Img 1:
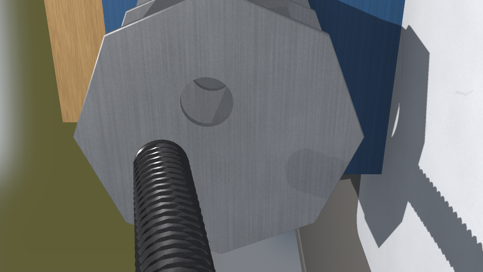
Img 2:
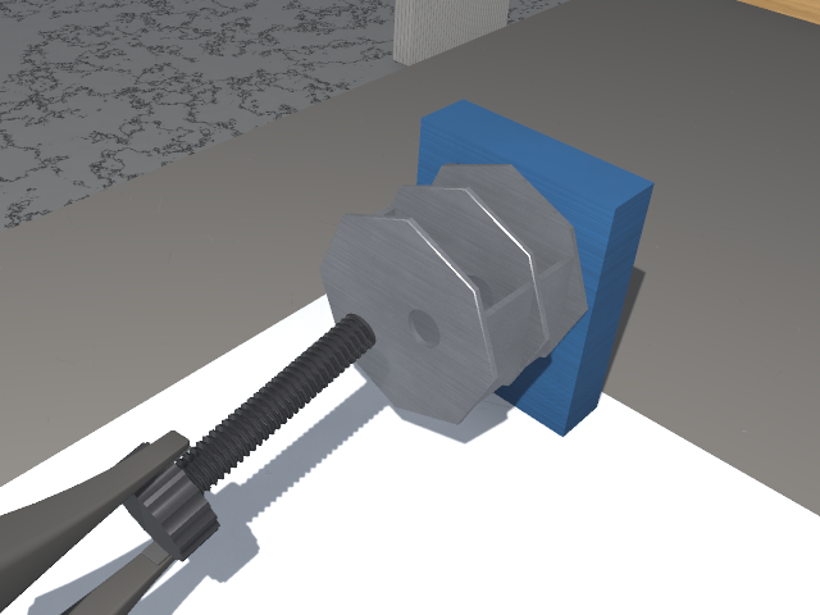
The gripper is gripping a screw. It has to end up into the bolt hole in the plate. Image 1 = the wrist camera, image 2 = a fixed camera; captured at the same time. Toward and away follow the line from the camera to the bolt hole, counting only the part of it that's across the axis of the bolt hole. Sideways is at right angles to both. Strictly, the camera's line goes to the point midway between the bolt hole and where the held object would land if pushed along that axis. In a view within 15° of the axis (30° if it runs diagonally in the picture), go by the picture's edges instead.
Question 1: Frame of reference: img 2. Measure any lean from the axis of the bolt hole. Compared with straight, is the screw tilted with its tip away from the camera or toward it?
It's tilted with its tip toward the camera.

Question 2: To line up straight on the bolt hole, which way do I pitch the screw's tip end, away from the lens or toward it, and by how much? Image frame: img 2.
Away from the lens, 8°
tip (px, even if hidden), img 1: (160, 163)
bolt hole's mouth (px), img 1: (206, 102)
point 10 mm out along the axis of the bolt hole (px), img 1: (204, 114)
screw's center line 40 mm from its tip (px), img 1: (171, 246)
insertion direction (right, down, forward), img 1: [0.00, -0.44, 0.90]
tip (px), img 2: (361, 329)
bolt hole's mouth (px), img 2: (423, 328)
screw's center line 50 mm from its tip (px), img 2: (265, 412)
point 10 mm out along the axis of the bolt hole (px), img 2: (406, 340)
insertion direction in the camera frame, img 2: [0.68, -0.42, 0.60]
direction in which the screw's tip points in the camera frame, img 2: [0.66, -0.58, 0.48]
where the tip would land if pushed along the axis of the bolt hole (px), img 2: (412, 297)
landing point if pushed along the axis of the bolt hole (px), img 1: (172, 122)

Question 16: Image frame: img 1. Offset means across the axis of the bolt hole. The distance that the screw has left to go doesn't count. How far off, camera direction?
10 mm too far from the camera.

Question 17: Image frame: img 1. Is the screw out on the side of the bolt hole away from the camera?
Yes
